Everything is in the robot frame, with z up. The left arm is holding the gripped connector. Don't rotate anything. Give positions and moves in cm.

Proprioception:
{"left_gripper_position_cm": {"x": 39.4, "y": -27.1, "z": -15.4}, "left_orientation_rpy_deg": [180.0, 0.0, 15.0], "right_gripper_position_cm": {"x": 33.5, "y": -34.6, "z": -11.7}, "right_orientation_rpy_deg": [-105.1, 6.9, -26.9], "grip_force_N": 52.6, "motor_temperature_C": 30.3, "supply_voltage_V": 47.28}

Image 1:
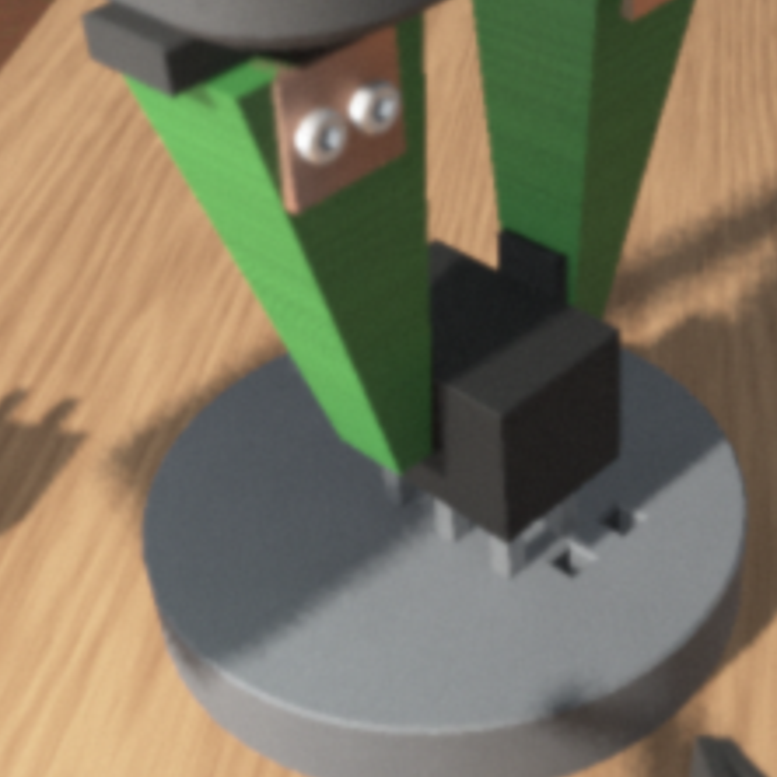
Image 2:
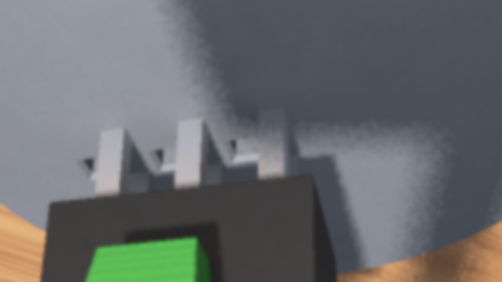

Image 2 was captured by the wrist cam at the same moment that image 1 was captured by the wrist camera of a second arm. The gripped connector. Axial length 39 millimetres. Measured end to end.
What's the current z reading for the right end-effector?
-11.7 cm
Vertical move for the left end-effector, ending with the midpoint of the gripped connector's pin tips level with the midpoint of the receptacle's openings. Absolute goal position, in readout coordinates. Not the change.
{"x": 39.4, "y": -27.1, "z": -15.4}
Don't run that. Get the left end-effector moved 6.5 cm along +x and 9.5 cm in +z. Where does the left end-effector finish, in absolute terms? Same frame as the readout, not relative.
{"x": 45.9, "y": -27.1, "z": -5.9}
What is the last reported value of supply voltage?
47.28 V
